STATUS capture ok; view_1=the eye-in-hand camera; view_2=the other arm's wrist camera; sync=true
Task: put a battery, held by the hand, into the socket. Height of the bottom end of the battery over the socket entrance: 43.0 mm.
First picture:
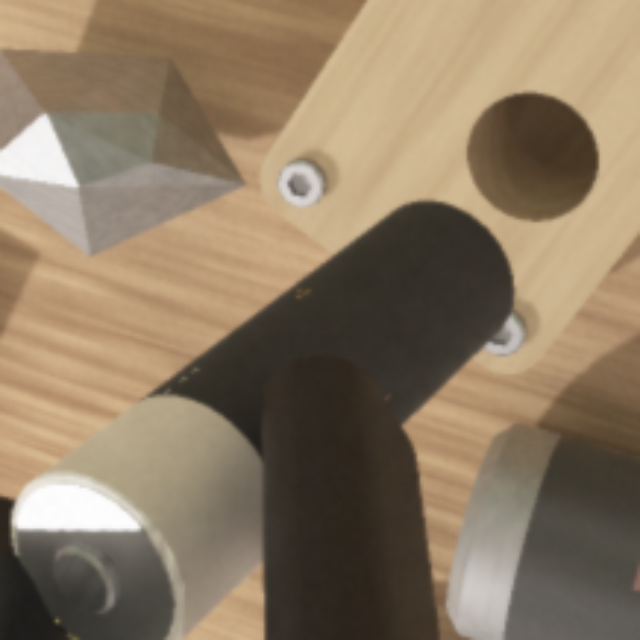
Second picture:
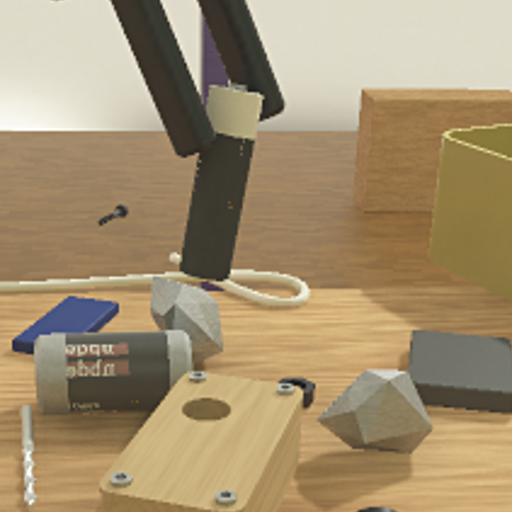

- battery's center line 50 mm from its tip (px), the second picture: (237, 89)
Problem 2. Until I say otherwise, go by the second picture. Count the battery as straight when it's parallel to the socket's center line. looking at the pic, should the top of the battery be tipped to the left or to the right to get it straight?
left
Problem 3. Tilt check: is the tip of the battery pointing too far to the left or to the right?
left
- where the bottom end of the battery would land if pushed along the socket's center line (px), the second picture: (203, 410)
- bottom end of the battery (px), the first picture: (443, 273)
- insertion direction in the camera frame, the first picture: [0.33, -0.26, 0.91]
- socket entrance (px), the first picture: (532, 157)
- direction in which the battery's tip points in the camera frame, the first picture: [0.51, -0.34, 0.79]
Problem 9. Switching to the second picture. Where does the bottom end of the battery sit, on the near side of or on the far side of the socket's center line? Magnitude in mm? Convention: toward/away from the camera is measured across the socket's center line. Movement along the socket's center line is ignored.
near side, 0.9 mm
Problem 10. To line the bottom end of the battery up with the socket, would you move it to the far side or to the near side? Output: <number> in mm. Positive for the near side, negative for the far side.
-0.9
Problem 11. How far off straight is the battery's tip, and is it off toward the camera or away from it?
10°, toward the camera
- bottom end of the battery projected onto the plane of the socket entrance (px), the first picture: (542, 153)
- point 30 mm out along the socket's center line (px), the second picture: (207, 317)
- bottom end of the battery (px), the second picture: (203, 275)
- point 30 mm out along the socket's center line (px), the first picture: (466, 235)
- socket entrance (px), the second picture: (206, 409)
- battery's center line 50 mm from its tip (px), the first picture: (93, 572)
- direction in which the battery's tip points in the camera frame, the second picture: [-0.19, 0.92, 0.34]
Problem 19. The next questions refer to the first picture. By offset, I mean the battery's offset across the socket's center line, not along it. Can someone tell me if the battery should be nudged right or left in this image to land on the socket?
It should be nudged left.
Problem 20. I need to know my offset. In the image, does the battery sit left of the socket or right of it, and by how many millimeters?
Right of it, 1.2 mm
